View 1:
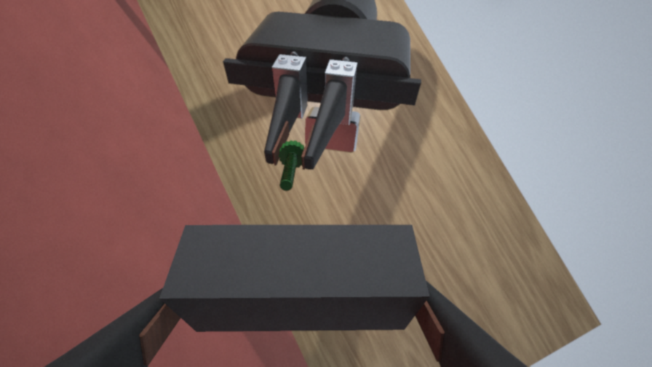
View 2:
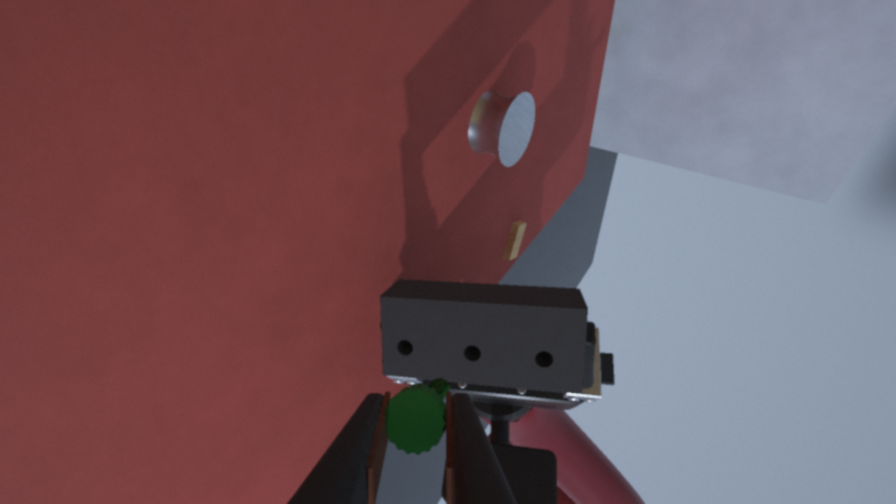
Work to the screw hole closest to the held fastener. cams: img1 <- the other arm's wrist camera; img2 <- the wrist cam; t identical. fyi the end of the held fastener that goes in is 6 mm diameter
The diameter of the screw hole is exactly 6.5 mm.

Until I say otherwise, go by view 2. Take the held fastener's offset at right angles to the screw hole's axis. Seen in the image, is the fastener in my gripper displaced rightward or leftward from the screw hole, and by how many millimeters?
Leftward, 6.4 mm

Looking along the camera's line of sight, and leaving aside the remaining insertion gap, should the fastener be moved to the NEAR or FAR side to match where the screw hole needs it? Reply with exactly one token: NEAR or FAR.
FAR

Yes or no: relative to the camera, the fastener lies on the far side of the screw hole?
No

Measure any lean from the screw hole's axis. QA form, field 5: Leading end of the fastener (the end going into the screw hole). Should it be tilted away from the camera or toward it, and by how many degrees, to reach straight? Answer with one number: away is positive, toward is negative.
-17°
